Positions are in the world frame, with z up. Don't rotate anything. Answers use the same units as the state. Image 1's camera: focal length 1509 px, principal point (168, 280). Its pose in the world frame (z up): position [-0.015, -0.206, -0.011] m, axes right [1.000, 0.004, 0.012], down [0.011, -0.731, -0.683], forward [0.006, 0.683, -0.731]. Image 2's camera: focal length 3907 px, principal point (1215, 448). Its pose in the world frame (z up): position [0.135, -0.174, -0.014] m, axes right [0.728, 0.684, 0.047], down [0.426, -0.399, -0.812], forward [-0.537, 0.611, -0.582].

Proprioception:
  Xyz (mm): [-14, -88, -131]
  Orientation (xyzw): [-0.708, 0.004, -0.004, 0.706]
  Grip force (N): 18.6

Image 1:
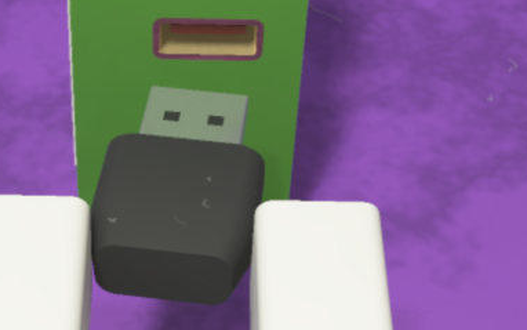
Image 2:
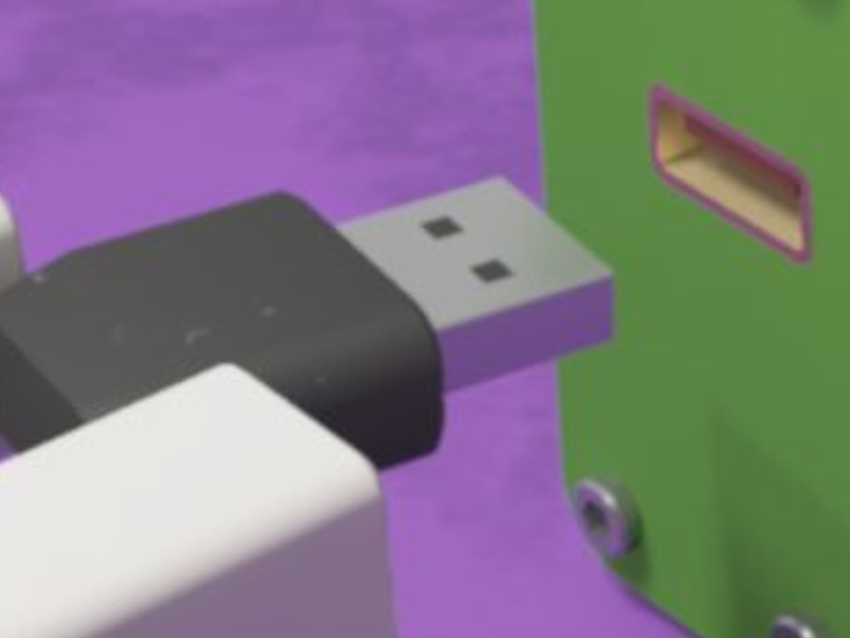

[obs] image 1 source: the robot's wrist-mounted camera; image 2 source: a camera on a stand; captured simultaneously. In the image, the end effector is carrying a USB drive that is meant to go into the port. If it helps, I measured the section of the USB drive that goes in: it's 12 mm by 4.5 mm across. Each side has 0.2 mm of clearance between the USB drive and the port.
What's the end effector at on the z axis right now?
-131 mm
